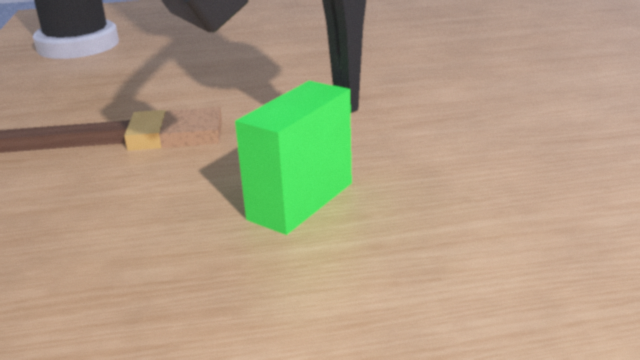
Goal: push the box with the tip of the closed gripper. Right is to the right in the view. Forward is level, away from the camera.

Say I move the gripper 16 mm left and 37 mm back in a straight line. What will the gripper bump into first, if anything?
The box
